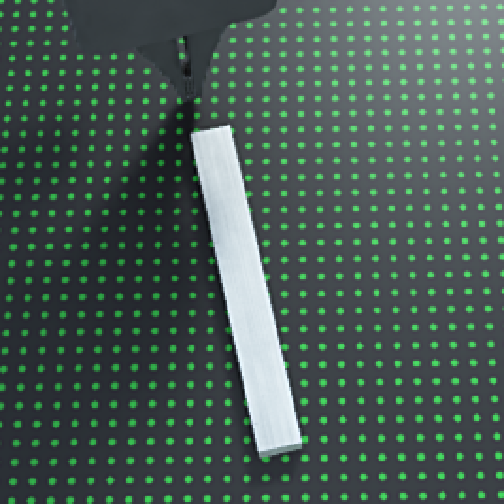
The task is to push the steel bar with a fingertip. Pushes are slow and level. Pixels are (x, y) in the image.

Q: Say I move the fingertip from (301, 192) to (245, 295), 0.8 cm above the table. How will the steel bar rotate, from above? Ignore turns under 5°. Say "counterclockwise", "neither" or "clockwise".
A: neither
